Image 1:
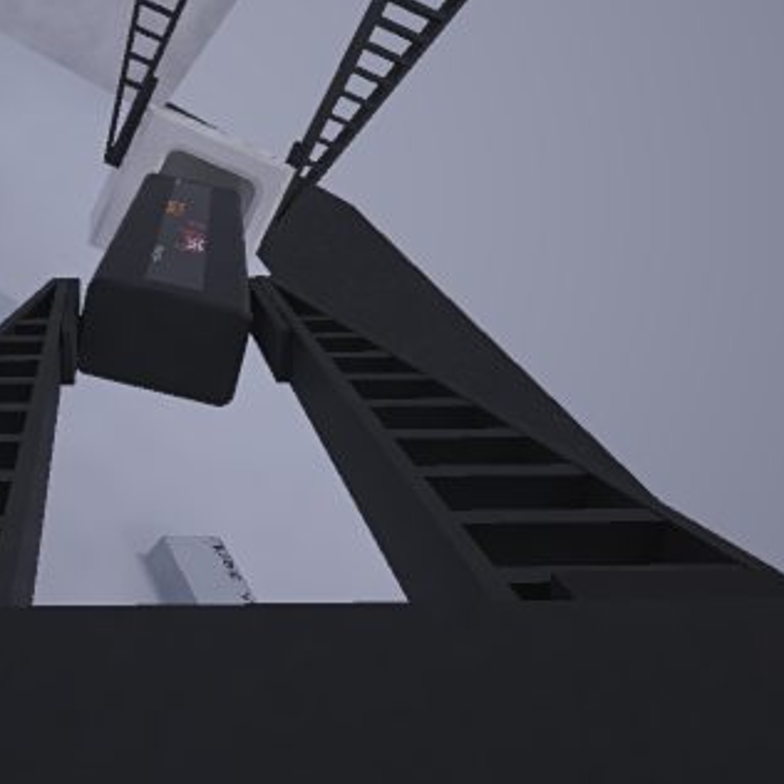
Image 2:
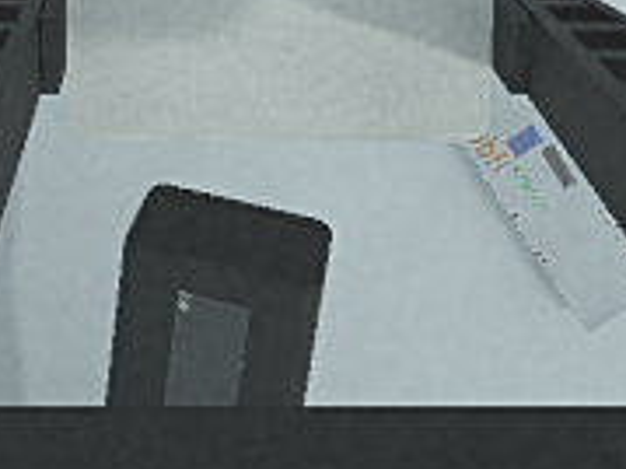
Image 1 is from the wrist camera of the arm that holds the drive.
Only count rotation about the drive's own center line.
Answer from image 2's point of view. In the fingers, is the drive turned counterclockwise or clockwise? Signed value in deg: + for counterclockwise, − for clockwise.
11.4
